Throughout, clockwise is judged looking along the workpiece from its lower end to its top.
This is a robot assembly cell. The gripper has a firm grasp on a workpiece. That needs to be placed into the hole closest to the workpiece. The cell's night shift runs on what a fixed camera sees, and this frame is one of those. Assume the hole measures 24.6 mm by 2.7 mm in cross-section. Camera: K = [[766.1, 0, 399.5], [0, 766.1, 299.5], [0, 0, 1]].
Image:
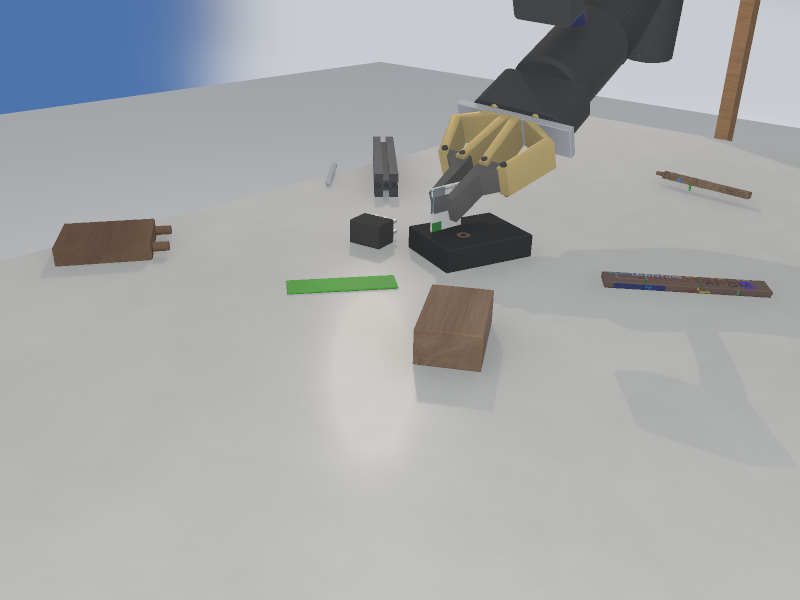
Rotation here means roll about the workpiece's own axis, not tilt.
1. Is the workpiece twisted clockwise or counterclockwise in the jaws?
counterclockwise

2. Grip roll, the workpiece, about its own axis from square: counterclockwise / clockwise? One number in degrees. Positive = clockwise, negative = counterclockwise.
-20.9
